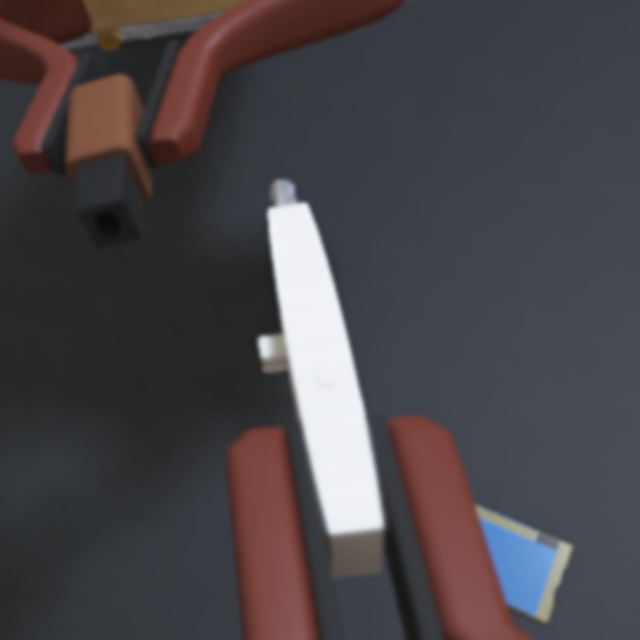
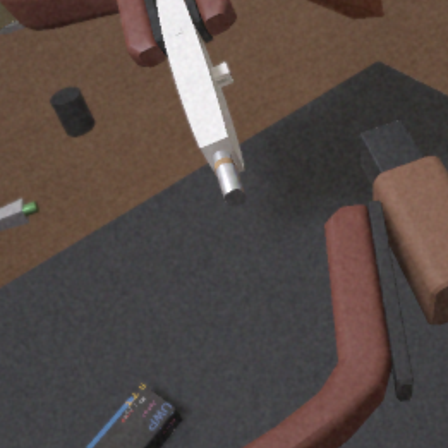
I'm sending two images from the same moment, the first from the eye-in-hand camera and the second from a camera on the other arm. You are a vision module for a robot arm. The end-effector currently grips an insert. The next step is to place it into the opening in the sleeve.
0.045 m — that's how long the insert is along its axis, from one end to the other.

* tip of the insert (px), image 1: [281, 192]
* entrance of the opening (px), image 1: [108, 225]
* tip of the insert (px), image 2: [235, 198]
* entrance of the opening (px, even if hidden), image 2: [379, 142]
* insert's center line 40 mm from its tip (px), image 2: [180, 23]
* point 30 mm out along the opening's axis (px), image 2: [308, 16]
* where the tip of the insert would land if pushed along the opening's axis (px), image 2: [235, 198]
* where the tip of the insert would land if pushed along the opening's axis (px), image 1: [281, 191]
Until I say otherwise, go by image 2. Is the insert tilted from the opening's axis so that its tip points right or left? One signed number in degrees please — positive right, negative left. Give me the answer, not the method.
0
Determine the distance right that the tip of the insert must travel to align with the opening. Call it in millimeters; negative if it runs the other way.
21
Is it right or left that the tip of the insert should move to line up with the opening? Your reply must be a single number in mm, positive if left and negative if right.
-21
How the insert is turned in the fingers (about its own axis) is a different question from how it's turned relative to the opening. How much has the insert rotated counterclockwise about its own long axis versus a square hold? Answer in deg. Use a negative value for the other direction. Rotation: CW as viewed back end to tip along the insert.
5
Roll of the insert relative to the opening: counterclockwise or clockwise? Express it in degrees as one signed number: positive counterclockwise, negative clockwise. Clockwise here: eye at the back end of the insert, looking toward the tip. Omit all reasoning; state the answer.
-7
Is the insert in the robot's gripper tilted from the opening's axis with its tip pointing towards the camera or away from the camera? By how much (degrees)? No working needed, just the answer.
0°
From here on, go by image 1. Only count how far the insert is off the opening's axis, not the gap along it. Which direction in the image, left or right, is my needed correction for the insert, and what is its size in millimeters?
Left, 21 mm
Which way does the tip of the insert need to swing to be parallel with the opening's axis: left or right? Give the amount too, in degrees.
0°
